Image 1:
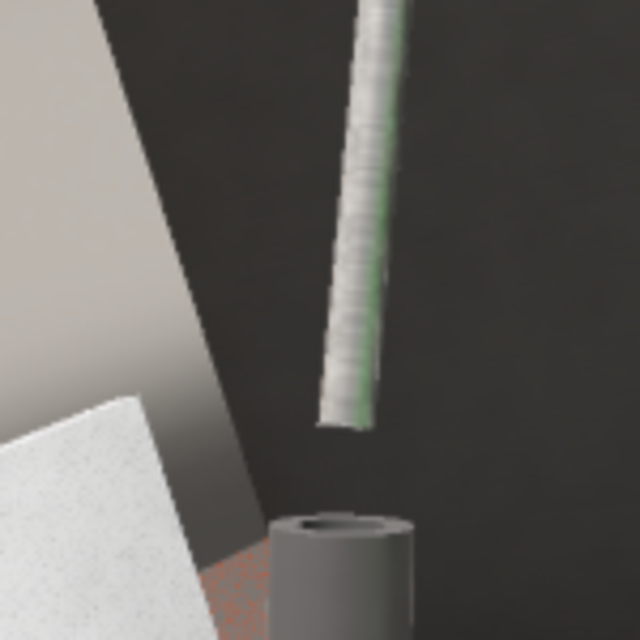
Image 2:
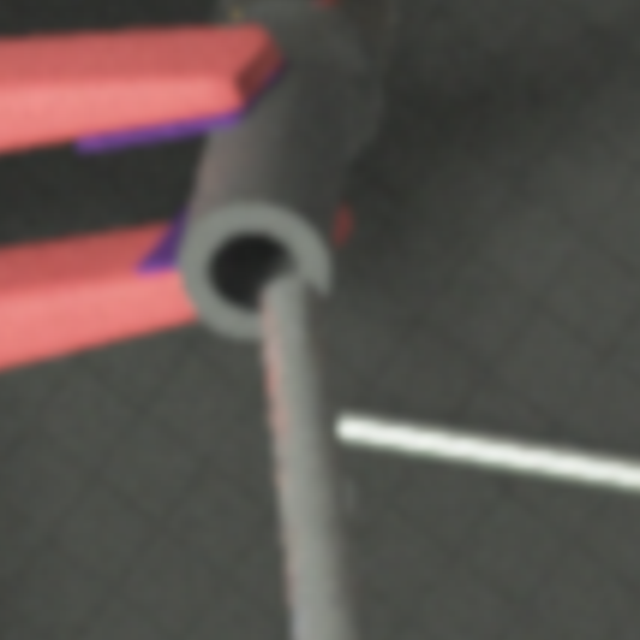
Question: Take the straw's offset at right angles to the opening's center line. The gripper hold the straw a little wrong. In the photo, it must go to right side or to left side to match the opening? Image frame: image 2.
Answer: Left side

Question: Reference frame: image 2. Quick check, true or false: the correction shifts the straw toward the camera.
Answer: False

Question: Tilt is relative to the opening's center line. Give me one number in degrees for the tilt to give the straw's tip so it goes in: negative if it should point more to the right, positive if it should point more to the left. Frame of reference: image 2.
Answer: -8°

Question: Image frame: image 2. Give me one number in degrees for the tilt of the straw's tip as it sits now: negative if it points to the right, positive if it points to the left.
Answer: +8°
